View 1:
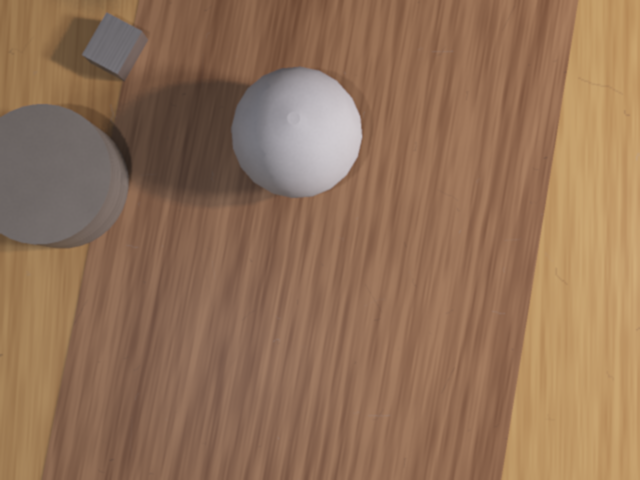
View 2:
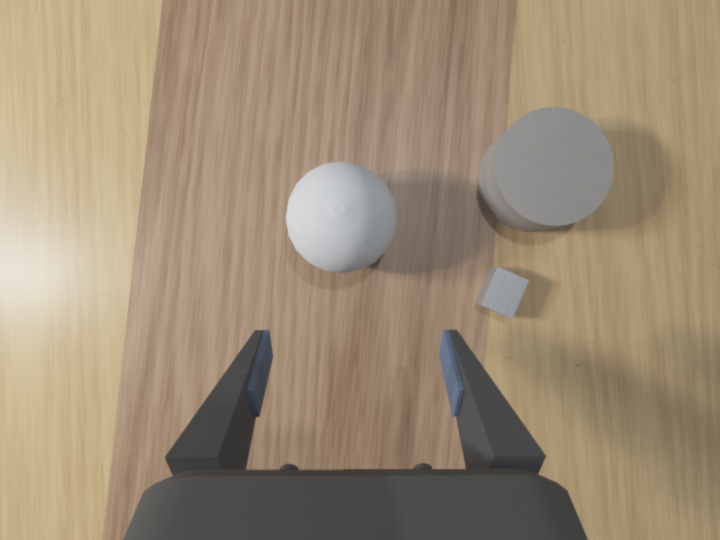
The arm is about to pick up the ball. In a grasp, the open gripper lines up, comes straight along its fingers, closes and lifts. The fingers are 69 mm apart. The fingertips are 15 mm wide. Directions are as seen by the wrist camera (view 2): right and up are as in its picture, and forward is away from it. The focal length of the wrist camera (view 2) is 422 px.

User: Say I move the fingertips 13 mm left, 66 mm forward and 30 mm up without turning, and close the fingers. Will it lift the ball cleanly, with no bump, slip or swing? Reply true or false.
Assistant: false

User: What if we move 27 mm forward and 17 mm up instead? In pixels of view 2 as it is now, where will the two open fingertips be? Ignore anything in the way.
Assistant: (283, 297) and (429, 297)

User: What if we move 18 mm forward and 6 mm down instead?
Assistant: (279, 349) and (432, 349)

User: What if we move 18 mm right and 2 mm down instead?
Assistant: (315, 348) and (484, 348)
